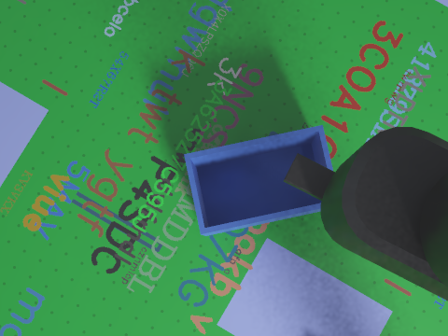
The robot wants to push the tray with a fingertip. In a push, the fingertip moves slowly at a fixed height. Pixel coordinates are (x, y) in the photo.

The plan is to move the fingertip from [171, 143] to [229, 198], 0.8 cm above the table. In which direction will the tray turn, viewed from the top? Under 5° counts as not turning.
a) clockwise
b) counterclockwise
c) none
b
